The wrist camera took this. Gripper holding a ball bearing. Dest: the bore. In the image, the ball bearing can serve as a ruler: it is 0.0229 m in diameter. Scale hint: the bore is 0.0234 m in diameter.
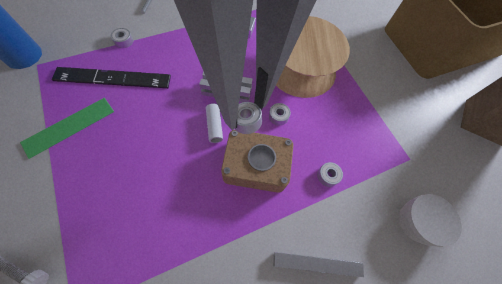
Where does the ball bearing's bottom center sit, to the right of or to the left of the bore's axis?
Left

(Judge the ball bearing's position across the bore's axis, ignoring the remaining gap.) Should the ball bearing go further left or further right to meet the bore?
right

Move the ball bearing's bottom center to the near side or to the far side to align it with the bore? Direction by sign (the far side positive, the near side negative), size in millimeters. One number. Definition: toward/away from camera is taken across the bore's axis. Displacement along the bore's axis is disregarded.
-9.2

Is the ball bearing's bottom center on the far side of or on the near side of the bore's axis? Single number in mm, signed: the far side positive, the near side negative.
+9.2

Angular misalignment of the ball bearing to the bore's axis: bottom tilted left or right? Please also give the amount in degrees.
Right, 10°

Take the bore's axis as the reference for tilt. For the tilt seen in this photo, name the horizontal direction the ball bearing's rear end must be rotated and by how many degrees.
Right, 10°

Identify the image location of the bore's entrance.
(262, 156)

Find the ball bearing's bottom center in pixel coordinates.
(247, 121)

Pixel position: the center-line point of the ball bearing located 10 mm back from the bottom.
(246, 113)

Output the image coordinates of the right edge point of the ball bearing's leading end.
(261, 122)

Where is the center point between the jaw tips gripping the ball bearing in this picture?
(245, 115)

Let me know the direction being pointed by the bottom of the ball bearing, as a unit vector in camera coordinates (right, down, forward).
[0.08, 0.52, 0.85]

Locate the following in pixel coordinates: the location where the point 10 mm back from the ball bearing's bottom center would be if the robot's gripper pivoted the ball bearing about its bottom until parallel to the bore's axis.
(247, 115)

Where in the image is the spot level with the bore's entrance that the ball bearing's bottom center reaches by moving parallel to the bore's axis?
(245, 144)

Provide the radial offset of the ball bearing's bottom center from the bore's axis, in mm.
19.7 mm
